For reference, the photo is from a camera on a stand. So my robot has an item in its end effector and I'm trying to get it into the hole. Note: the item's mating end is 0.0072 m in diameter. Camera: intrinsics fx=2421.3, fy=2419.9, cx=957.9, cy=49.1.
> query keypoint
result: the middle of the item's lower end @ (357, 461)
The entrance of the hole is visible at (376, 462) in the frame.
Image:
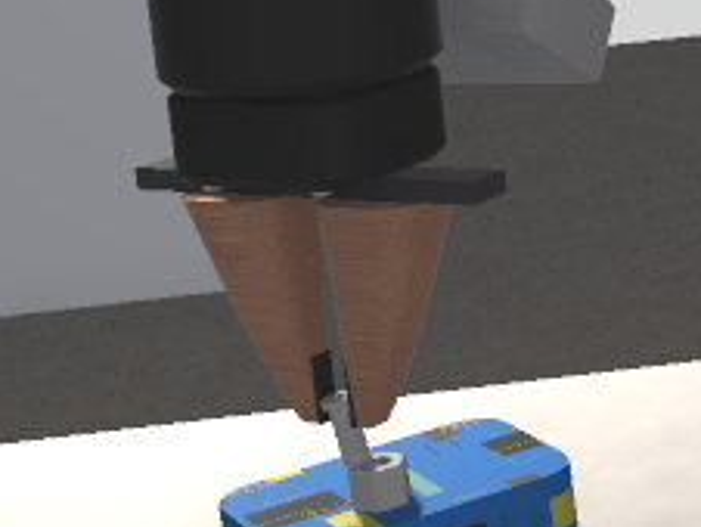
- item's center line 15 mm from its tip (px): (342, 407)
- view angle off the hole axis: 70.8°
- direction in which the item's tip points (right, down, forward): [0.23, 0.96, 0.16]
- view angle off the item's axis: 75.2°
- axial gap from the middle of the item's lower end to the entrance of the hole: 1 mm
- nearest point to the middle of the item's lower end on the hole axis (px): (376, 459)
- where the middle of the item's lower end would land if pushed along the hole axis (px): (358, 463)
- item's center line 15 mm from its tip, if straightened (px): (349, 406)
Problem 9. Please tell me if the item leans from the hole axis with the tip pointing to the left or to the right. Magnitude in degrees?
right, 7.0°
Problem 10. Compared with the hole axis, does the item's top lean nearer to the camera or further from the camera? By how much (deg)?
Unclear from this view: somewhere between 12.0° nearer and 16.0° further. I'd look again from closer, or from another side.
